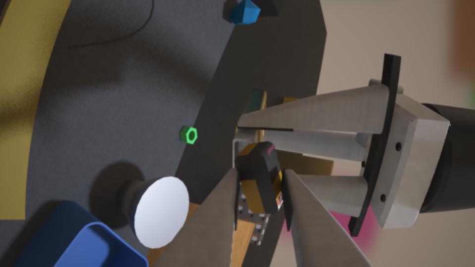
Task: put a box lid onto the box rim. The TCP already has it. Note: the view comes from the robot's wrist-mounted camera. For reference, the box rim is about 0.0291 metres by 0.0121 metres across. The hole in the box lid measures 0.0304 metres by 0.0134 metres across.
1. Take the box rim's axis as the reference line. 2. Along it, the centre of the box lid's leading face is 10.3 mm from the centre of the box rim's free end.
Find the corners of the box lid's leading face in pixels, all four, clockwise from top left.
(244, 143), (273, 140), (287, 197), (260, 198)

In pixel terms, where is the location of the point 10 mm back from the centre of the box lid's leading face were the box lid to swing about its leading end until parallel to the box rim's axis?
(265, 181)

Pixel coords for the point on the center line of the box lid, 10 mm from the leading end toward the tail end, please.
(260, 181)

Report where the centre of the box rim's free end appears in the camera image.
(243, 162)

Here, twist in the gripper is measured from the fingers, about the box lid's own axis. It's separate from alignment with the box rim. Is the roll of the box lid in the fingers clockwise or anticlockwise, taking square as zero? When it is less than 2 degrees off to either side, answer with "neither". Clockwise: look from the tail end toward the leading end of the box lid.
Anticlockwise

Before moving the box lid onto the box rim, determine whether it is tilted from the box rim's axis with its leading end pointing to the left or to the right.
Right

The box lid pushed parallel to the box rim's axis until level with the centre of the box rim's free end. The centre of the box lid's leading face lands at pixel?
(267, 161)

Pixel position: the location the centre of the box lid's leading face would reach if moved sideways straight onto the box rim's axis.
(241, 172)

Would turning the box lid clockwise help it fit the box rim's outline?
Yes.

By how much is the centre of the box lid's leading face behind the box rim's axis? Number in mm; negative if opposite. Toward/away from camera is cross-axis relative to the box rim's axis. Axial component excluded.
-3.4

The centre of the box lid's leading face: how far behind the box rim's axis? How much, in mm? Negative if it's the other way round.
-3.4

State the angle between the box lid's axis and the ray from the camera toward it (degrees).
35

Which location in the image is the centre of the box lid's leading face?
(266, 171)

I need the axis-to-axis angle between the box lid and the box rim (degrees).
15
